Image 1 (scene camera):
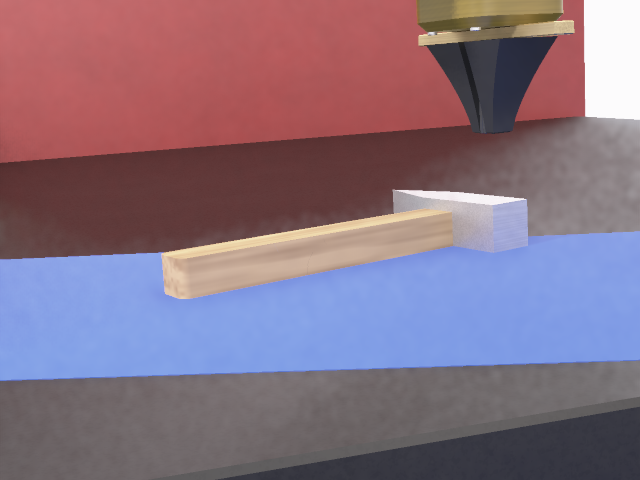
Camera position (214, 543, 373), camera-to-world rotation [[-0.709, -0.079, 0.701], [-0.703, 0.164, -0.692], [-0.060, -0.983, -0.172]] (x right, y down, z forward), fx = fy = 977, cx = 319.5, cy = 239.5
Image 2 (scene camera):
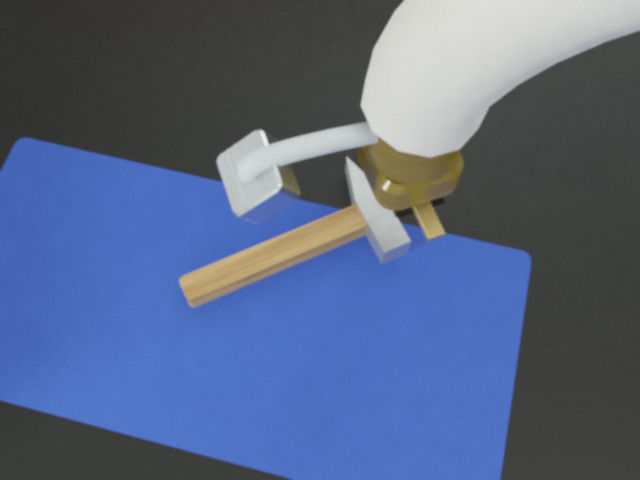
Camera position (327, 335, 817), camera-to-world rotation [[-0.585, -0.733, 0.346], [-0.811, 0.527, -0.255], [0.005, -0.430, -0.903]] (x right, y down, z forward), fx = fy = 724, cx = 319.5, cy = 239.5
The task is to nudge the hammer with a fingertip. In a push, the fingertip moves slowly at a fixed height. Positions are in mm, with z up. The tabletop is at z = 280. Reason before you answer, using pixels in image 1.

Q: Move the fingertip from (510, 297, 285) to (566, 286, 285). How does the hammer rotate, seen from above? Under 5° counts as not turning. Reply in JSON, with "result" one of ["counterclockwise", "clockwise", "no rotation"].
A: Center of mass: (446, 221)
Path: (242, 296) to (178, 277)
Looking along the push, its line passes 146 mm left of the center of mass.
Pushing on the left turns it clockwise.
Answer: {"result": "clockwise"}
